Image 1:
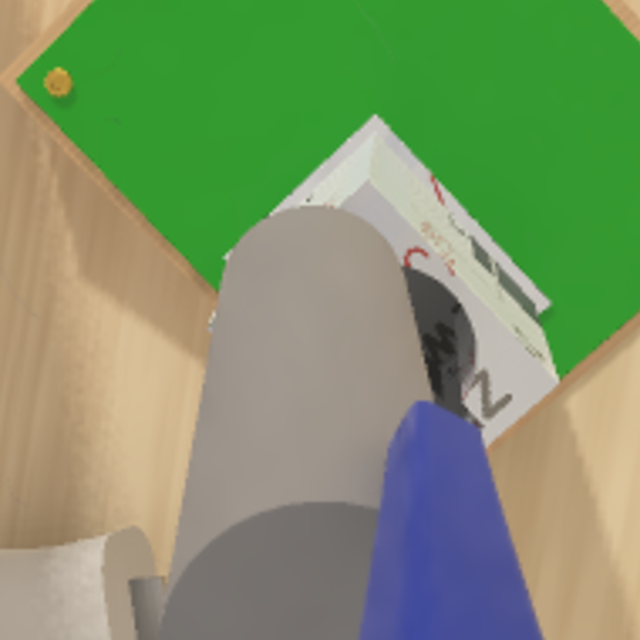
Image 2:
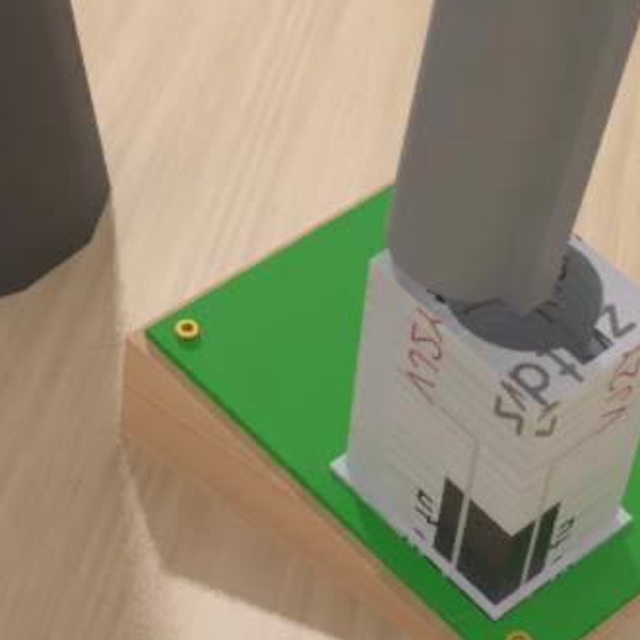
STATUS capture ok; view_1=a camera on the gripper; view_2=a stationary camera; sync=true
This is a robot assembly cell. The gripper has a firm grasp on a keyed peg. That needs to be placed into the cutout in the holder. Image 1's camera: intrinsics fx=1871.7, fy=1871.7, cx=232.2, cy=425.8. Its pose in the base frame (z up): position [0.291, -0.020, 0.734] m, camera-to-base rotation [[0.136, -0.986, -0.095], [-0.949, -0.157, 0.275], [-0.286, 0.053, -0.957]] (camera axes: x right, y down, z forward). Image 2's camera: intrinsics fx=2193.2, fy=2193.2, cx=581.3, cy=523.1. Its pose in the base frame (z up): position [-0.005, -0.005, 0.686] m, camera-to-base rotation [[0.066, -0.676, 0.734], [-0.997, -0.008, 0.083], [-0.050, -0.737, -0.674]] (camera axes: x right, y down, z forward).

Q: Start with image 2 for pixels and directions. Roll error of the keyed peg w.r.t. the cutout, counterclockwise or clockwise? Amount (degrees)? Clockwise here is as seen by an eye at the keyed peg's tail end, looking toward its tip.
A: 0 degrees

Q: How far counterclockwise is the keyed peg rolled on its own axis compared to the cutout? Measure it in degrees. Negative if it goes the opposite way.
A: 0

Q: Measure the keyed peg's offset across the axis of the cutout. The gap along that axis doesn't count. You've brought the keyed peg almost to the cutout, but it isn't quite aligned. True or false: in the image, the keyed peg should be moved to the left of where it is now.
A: False

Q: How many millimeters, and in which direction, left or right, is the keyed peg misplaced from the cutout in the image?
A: 10.8 mm, left

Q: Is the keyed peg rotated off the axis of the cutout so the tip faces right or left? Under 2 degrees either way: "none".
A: left

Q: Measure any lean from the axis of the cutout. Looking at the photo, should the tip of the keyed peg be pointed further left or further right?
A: It should be pointed further right.

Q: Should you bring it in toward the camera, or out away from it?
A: In toward the camera

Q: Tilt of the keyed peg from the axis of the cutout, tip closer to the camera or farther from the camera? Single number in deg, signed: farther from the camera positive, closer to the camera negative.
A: 1
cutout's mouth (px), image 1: x=382, y=356
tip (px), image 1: x=313, y=297
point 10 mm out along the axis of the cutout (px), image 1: x=381, y=373
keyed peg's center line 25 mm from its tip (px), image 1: x=314, y=343
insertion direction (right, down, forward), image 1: [0.09, -0.27, 0.96]
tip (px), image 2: x=464, y=238
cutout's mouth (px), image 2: x=523, y=288
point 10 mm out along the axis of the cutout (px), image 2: x=532, y=246
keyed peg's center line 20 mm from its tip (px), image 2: x=486, y=154
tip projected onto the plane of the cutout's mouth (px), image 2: x=463, y=244
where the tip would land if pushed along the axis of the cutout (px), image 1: x=313, y=295

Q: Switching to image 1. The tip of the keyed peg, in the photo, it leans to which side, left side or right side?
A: left

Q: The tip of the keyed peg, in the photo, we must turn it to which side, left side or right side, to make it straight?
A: right

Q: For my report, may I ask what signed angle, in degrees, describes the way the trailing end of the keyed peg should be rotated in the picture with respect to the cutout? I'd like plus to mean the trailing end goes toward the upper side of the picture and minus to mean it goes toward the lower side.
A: +2°

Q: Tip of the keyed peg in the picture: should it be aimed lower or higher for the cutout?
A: lower
